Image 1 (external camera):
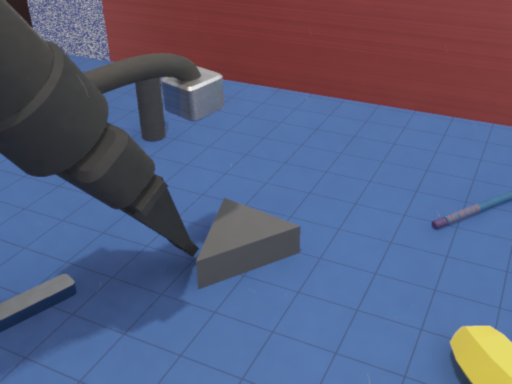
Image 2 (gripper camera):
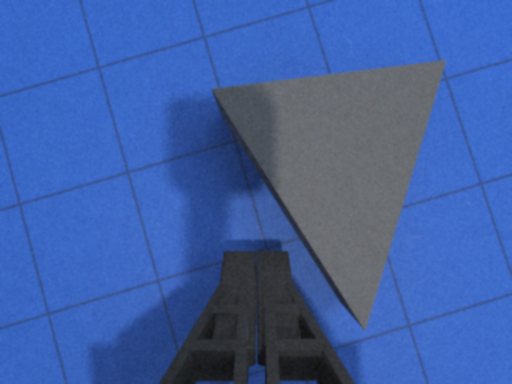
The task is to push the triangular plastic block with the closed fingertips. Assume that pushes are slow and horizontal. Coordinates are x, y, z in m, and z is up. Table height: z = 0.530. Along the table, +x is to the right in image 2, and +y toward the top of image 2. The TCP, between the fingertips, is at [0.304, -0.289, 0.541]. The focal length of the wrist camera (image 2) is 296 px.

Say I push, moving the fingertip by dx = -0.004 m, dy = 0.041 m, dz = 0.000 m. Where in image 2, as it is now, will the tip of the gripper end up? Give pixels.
[243, 133]

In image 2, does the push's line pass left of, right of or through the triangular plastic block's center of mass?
Left of it

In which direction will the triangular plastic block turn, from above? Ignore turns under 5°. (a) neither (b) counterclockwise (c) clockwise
c

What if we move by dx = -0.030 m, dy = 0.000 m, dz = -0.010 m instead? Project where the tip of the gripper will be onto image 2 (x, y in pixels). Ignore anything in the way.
[172, 254]

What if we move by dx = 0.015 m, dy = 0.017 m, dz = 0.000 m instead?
[301, 206]

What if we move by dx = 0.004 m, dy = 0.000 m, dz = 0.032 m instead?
[275, 285]
